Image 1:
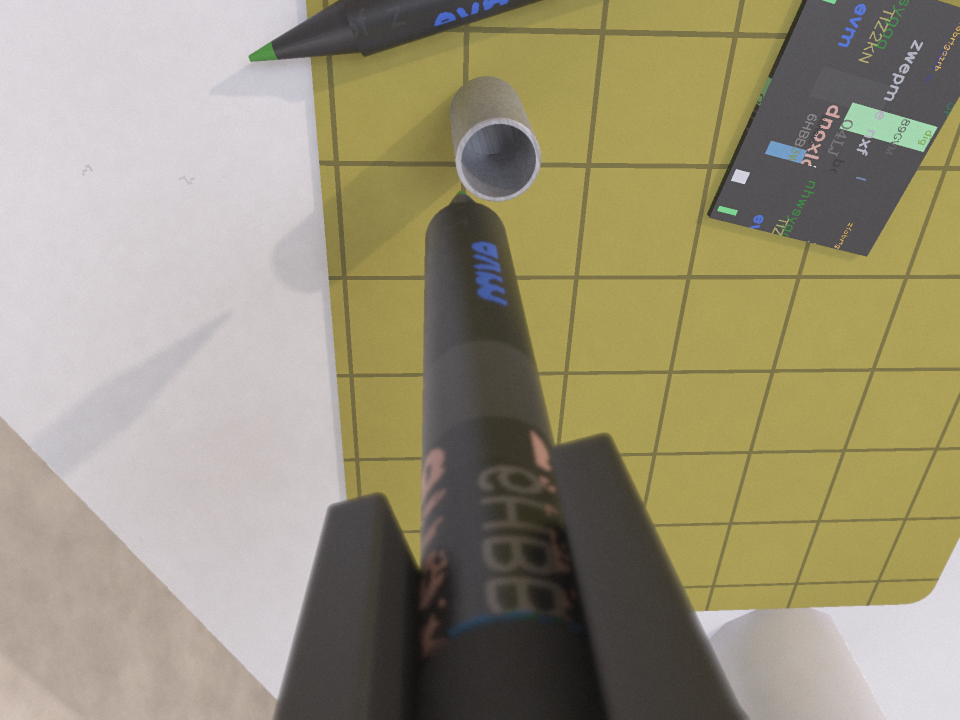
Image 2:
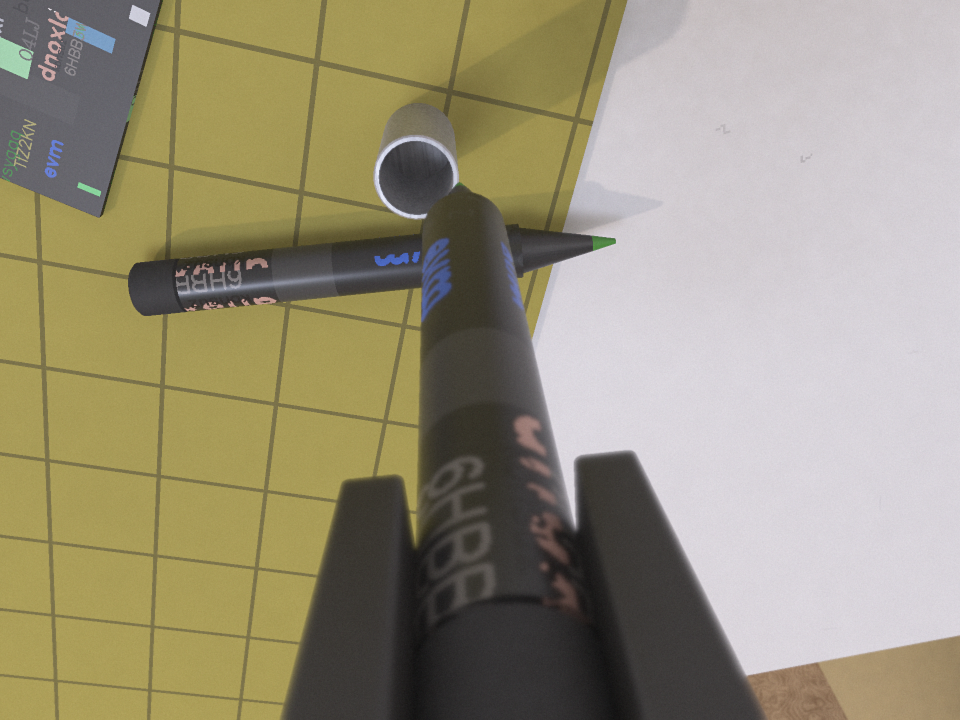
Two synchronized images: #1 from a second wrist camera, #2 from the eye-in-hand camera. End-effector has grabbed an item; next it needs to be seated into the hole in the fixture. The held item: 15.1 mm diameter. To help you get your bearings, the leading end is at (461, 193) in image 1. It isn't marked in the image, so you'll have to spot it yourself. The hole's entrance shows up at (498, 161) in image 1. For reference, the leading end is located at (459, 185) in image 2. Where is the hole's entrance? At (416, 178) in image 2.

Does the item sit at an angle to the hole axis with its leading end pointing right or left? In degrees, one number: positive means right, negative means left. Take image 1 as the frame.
0.2

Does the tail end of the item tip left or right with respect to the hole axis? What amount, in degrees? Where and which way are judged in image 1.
Left, 0.2 degrees

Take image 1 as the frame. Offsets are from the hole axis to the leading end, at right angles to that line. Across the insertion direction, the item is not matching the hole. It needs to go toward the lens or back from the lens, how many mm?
Toward the lens, 1.4 mm.

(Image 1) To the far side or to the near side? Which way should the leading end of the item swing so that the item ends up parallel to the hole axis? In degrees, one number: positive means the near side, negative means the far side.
2.3

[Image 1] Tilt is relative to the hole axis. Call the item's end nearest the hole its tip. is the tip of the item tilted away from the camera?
yes
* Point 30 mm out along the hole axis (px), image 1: (512, 212)
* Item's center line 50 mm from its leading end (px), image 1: (471, 295)
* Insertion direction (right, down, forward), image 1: [-0.07, -0.54, 0.84]
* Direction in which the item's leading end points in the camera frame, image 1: [-0.06, -0.50, 0.86]
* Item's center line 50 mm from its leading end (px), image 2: (469, 284)
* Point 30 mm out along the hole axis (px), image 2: (413, 220)
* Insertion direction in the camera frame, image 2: [-0.05, -0.47, 0.88]
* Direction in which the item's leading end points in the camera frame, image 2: [-0.06, -0.50, 0.86]
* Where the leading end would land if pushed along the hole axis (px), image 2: (457, 172)
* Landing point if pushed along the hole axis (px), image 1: (458, 175)

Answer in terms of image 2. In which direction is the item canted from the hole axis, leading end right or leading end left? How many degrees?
Left, 0.2 degrees

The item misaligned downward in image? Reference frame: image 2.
No
